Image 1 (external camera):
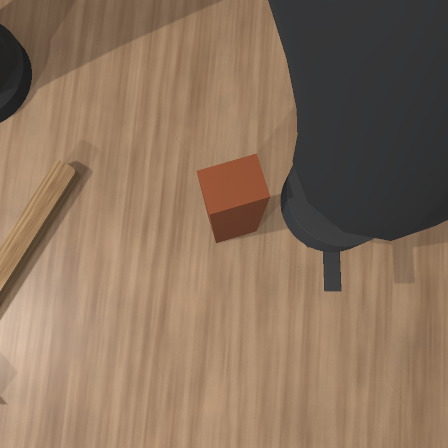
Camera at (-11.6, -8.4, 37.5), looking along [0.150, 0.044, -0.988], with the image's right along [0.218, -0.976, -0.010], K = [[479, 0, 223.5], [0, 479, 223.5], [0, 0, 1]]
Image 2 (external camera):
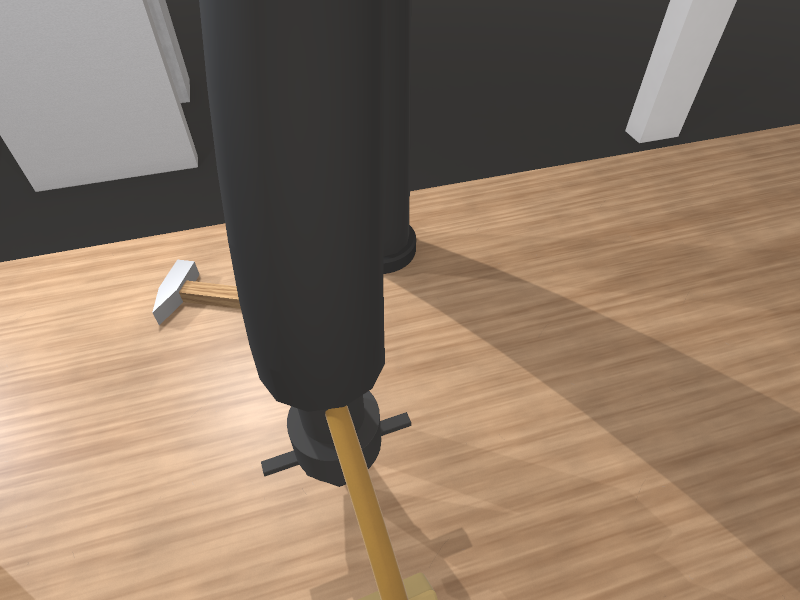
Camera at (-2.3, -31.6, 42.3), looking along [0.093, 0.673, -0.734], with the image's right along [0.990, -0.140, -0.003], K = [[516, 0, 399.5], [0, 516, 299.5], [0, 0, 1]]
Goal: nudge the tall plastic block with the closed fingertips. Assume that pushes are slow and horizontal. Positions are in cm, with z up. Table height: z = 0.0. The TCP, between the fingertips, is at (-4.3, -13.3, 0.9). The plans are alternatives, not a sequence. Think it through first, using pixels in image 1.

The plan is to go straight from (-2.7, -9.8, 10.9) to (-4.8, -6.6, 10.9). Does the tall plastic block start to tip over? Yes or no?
Center of mass: (232, 207)
Path: (286, 152) to (224, 176)
The push is 10.9 cm up, and the edge of the base is 2.0 cm past the center of mass.
Tipping takes table friction over about 0.2, and most tables have more.
Answer: Yes

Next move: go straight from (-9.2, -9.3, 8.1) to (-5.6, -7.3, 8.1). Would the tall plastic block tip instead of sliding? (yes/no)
Center of mass: (232, 207)
Path: (252, 265) to (232, 200)
The push is 8.1 cm up, and the edge of the base is 1.2 cm past the center of mass.
Tipping takes table friction over about 0.1, and most tables have more.
Answer: yes
